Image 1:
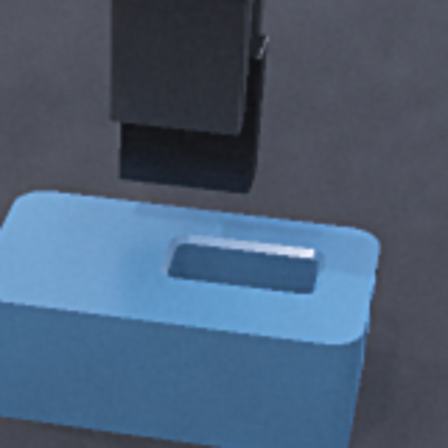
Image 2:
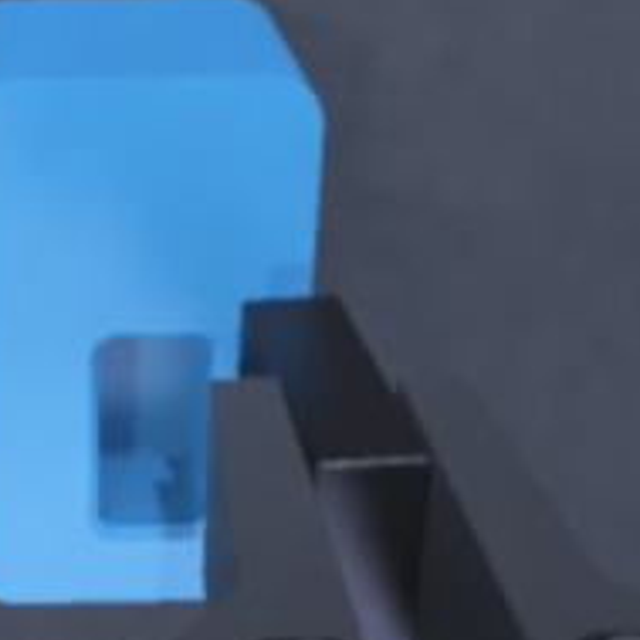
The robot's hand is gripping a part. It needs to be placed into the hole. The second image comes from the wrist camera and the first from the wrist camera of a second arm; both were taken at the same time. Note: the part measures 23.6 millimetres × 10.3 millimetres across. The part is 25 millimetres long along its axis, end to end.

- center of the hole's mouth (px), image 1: x=244, y=263
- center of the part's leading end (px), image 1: x=187, y=175
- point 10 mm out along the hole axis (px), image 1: x=248, y=213
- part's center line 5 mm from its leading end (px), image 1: x=189, y=149
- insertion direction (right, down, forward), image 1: [-0.01, 0.73, 0.69]
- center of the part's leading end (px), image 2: x=283, y=394
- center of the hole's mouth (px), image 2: x=155, y=440
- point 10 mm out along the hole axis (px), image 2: x=166, y=502
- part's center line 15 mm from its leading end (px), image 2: x=328, y=495
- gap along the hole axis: 9.2 mm
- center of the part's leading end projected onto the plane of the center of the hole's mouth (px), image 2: x=266, y=342
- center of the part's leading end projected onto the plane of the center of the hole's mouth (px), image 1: x=185, y=220
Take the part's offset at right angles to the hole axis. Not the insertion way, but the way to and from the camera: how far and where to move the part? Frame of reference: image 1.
13.5 mm closer to the camera
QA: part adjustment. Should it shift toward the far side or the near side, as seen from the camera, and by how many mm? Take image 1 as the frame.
Near side, 13.5 mm
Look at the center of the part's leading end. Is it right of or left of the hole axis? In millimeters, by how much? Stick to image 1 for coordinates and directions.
11.1 mm left
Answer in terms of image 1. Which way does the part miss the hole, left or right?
left
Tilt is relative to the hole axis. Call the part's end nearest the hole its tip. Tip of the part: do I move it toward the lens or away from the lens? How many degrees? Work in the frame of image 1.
Away from the lens, 4°
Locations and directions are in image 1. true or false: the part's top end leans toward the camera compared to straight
false
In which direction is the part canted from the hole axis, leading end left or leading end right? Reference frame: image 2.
left
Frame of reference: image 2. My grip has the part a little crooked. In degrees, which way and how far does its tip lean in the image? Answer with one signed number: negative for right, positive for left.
3°
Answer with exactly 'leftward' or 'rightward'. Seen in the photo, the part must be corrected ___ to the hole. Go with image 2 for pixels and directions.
leftward
